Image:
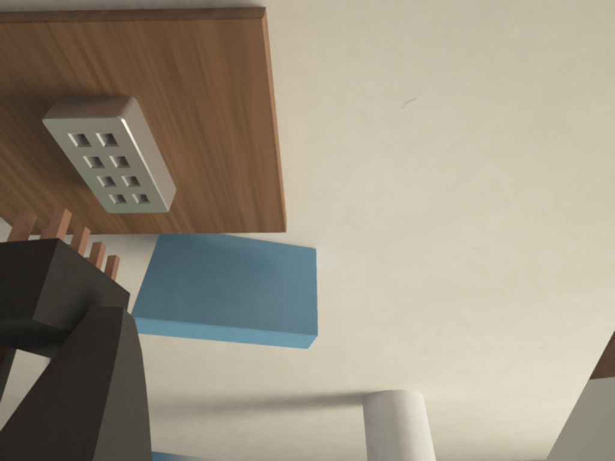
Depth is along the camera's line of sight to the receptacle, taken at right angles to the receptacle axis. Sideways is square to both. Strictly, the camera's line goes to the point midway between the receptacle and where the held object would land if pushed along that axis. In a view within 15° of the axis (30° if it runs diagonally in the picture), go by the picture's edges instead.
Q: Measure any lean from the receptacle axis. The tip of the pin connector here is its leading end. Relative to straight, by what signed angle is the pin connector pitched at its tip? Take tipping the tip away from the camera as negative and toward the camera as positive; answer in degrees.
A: +3°

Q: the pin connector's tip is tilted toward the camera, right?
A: yes

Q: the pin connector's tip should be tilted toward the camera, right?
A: no

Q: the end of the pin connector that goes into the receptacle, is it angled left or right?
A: left

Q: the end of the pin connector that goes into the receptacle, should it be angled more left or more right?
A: right
